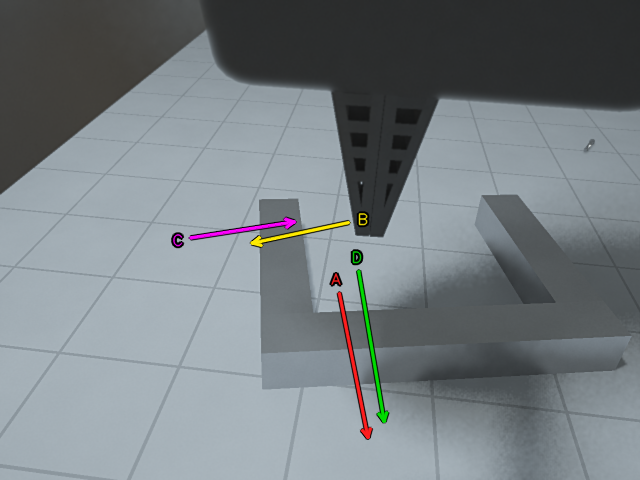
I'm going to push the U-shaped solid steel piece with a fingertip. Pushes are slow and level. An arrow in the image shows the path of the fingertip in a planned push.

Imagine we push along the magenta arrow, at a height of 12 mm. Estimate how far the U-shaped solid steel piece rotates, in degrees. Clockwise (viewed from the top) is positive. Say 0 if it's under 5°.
10
